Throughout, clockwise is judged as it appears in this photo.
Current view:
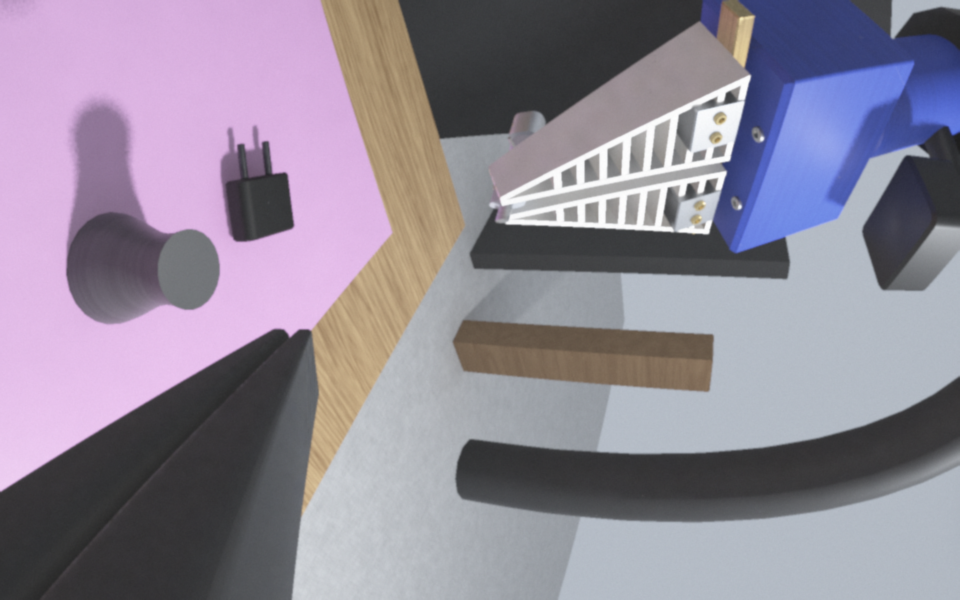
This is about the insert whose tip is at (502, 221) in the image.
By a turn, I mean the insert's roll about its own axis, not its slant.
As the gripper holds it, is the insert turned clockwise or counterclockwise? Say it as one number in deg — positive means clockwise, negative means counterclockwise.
-15
